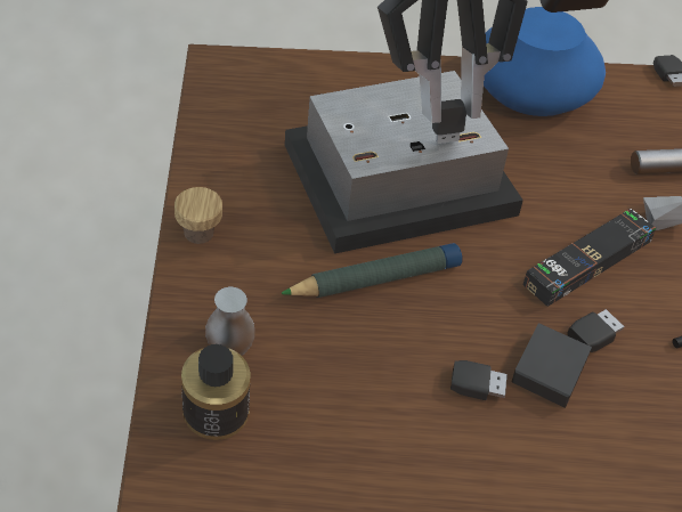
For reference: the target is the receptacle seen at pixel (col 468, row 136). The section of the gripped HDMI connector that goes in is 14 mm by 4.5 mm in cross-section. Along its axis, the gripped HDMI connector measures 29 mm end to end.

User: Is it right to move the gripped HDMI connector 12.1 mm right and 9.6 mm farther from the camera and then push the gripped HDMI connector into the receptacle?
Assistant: Not yet. Tilt the gripped HDMI connector's tail end 3° right and 2° closer to the camera, pivoting on its tip. Roll it 6° counterclockwise, as seen from its tail end. Then make that move, and slide it straight in.
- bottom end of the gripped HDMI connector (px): (446, 140)
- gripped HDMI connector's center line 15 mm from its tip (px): (449, 121)
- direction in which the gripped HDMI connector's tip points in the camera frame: [0.05, 0.80, 0.60]
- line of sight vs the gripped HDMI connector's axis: 51°
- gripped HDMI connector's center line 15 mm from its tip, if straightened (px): (450, 122)
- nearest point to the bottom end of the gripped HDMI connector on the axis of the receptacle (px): (468, 134)
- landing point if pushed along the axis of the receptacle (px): (446, 142)
